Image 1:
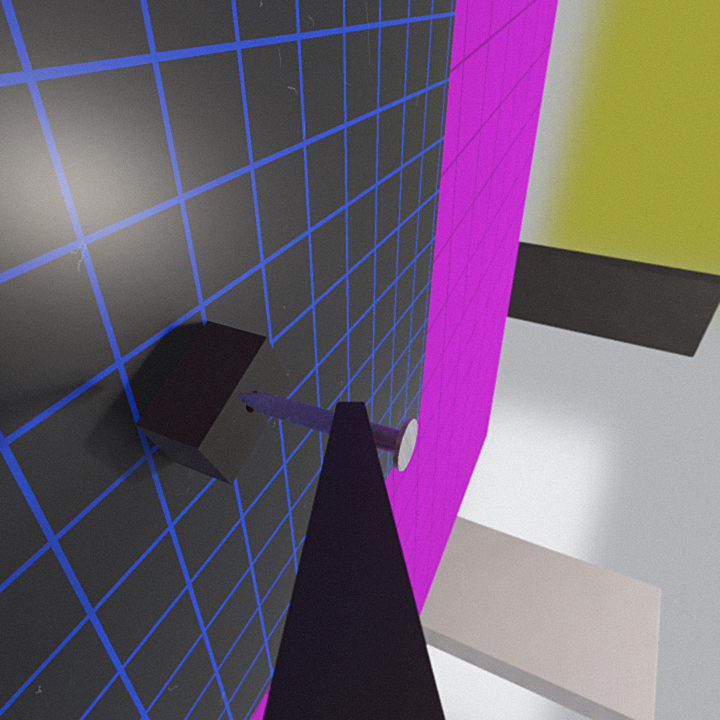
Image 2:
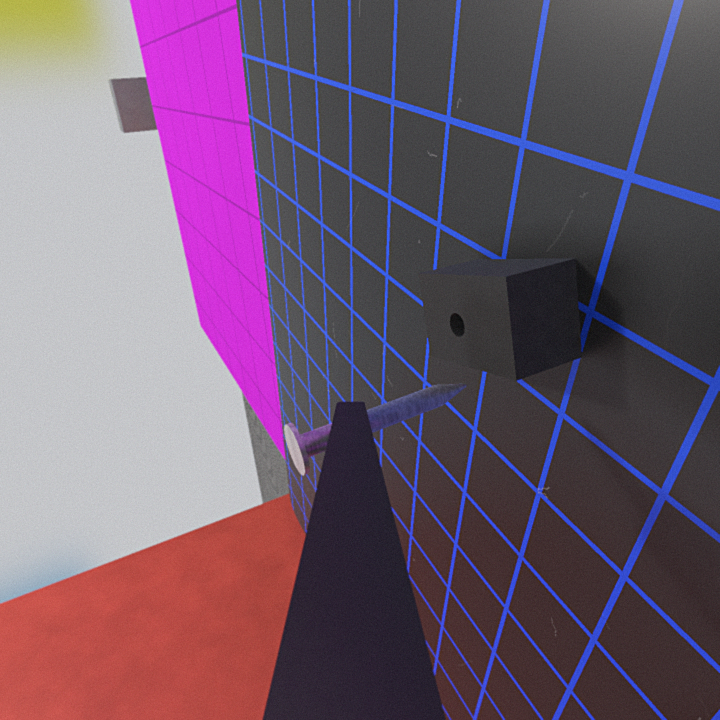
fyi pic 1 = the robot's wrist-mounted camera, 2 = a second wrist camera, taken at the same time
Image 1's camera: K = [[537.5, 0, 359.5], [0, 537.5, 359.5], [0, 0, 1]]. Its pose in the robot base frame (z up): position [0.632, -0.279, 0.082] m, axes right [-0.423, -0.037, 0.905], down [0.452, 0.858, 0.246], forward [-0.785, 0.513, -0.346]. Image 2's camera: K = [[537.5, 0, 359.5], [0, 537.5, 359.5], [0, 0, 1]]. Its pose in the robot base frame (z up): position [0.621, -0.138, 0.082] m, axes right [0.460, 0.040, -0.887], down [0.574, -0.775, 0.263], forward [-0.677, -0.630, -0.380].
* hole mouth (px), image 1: (252, 401)
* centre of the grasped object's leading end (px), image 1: (235, 394)
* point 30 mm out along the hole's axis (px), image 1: (368, 439)
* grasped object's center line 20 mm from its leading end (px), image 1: (318, 418)
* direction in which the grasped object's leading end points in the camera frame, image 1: [-0.91, -0.22, 0.37]
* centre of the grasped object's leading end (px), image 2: (465, 385)
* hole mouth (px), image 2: (457, 325)
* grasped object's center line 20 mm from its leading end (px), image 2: (383, 416)
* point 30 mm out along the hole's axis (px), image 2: (330, 361)
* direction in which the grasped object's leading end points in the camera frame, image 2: [0.89, -0.29, 0.36]
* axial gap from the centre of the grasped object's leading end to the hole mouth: 3 mm
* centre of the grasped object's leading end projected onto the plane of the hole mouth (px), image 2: (476, 381)
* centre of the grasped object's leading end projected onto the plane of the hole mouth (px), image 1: (224, 391)

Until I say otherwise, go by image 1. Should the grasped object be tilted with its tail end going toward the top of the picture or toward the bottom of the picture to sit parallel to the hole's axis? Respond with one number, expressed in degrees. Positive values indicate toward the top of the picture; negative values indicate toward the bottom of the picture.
-2

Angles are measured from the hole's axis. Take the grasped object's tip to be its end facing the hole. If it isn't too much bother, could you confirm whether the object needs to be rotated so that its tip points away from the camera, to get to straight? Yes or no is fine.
No

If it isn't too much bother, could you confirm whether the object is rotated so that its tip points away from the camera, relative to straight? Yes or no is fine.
Yes

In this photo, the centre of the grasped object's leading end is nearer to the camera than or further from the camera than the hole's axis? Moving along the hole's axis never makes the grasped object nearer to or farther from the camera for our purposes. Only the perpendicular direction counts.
nearer

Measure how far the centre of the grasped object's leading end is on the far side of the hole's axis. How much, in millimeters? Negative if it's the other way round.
-13
